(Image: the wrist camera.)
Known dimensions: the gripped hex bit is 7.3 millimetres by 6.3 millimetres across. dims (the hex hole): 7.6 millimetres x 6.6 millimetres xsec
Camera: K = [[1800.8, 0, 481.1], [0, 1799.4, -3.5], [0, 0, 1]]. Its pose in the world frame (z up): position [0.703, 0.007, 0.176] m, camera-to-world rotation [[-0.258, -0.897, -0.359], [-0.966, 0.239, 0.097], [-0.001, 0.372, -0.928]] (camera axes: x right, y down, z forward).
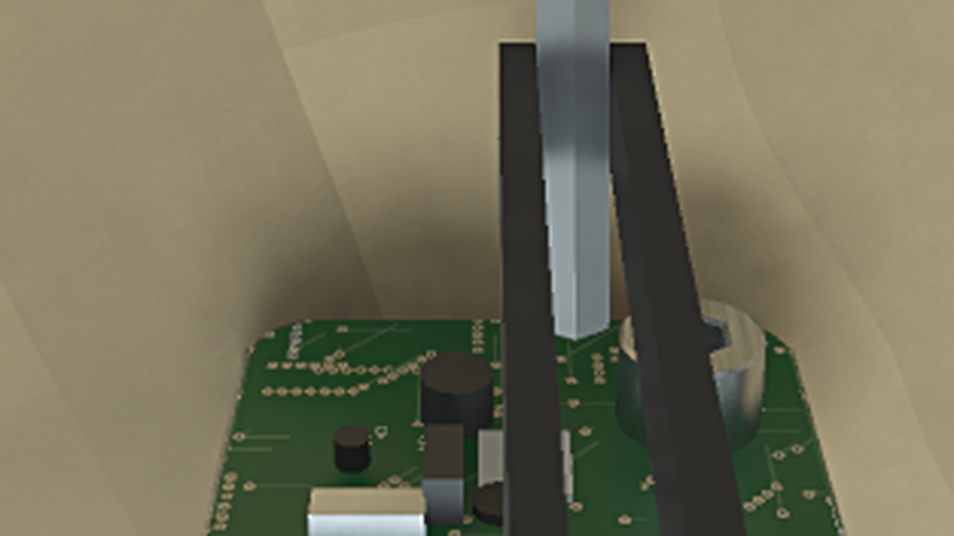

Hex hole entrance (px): [692, 333]
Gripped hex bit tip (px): [573, 321]
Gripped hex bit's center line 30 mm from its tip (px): [572, 28]
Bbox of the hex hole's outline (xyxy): [658, 314, 726, 353]
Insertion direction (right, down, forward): [0.00, 0.93, 0.37]
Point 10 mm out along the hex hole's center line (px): [696, 247]
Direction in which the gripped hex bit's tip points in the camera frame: [0.02, 0.92, 0.39]
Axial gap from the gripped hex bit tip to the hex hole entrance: 8.4 mm
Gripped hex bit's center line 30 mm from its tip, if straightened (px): [580, 25]
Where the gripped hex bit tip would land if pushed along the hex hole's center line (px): [572, 397]
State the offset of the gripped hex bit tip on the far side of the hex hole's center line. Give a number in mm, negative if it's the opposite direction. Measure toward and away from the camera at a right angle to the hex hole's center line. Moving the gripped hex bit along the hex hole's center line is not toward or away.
-12.3
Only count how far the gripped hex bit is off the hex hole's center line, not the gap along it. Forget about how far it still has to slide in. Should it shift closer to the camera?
No
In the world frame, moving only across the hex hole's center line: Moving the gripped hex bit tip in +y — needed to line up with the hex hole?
No
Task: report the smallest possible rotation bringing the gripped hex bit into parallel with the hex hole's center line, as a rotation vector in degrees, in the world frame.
[0, 1, -1]
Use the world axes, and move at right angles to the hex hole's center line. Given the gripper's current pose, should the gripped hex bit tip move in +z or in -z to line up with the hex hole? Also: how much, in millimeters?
-z, 11.1 mm
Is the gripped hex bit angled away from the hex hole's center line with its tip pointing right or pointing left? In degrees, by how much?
Right, 1 degree
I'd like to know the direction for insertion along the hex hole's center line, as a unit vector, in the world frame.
[-0.97, 0.26, 0.00]
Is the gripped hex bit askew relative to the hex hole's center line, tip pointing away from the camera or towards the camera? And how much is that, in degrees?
Away, 1 degree
